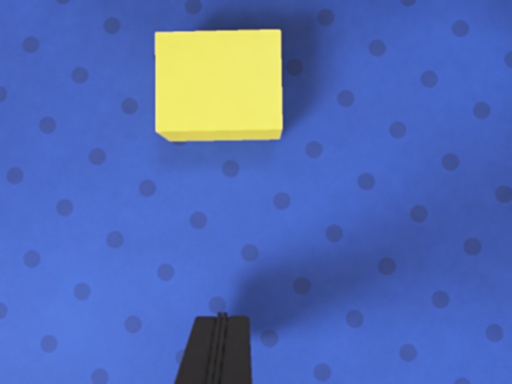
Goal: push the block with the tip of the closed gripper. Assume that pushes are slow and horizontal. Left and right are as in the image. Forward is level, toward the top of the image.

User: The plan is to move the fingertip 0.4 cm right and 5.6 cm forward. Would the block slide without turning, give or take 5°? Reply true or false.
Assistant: false
